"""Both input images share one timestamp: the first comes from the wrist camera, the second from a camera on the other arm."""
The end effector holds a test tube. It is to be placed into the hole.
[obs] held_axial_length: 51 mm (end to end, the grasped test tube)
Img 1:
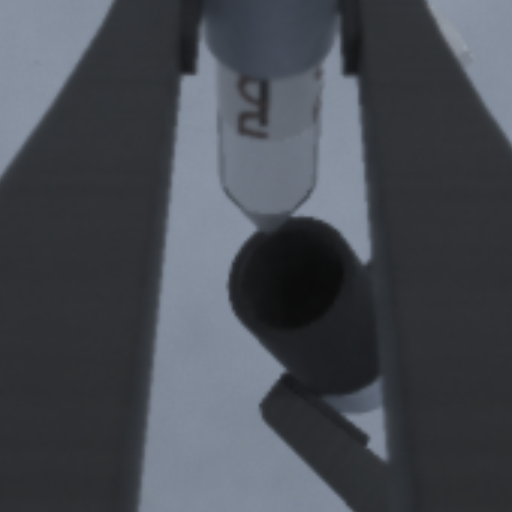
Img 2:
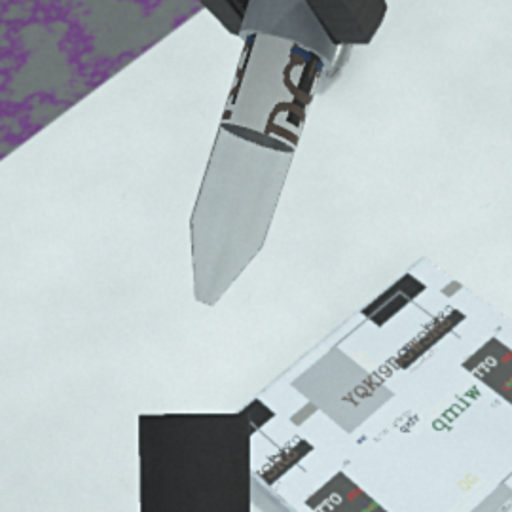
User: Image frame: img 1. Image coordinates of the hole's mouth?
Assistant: (290, 277)
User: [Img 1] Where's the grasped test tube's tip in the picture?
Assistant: (267, 223)
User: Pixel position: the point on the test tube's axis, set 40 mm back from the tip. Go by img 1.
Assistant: (270, 11)
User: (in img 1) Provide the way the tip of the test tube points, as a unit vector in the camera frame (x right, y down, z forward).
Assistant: [0.01, 0.65, 0.76]
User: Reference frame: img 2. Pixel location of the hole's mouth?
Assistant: (194, 414)
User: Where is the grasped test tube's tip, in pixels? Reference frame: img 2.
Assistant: (204, 302)
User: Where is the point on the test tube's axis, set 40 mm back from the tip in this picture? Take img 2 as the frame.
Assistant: (291, 31)
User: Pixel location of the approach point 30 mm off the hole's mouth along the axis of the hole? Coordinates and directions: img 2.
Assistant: (192, 222)
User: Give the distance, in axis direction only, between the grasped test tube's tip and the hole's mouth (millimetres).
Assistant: 17.3 mm
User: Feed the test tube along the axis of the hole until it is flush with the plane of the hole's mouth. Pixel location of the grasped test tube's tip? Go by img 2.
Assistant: (205, 414)
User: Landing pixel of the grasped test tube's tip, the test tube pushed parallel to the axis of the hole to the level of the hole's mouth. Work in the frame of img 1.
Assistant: (309, 274)
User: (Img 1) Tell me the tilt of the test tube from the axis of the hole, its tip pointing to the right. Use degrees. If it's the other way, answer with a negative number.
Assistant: -19.1
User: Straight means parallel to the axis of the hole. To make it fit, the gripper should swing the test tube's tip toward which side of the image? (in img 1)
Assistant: Right
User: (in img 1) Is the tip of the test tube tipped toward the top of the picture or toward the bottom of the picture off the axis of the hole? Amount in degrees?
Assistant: down, 8.6 deg
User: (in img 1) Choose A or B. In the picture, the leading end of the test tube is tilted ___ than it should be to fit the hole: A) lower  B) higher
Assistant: A
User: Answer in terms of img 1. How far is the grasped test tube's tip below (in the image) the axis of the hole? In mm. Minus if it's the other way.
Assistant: 0.0
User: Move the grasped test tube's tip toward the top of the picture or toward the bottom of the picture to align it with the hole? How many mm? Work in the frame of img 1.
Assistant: 0.0 mm
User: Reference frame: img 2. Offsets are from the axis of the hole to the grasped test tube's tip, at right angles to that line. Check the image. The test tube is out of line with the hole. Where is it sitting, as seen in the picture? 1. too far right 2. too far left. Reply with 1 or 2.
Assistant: 1
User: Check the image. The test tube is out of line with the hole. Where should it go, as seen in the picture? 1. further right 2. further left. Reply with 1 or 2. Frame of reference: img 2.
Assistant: 2
